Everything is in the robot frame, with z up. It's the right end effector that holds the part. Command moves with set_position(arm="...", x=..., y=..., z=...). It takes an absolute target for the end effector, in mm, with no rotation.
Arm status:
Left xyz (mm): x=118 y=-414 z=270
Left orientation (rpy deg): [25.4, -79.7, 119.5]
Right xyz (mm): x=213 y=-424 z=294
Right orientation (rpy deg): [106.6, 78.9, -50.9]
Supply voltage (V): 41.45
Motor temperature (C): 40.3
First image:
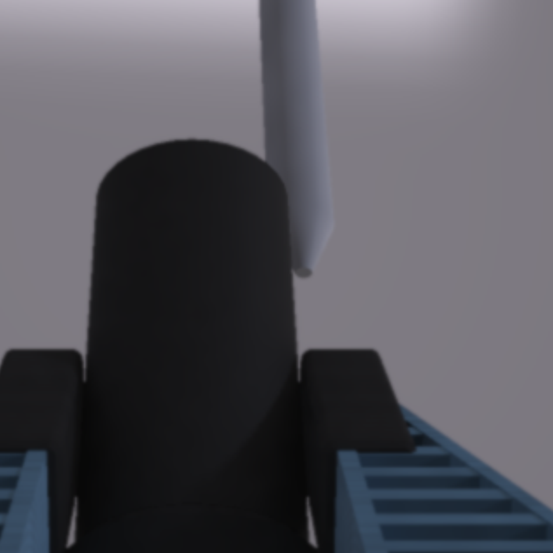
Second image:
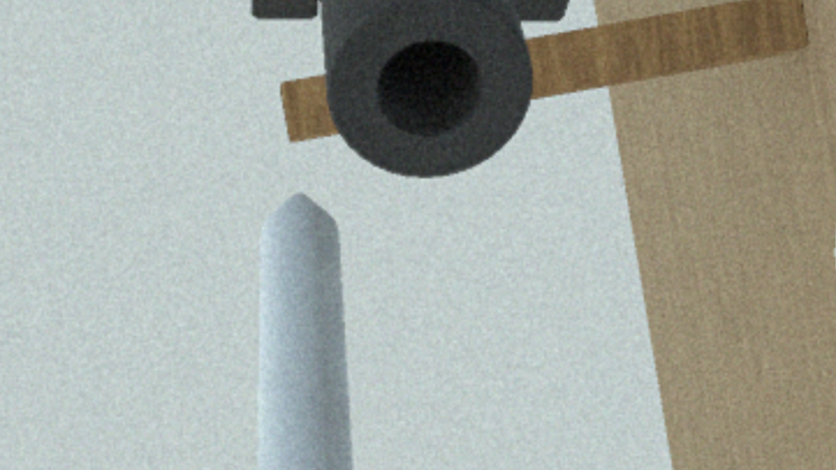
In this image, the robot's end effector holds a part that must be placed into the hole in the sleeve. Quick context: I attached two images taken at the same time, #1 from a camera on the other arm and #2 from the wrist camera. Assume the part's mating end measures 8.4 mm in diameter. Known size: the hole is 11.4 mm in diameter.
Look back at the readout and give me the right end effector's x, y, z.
x=213 y=-424 z=294
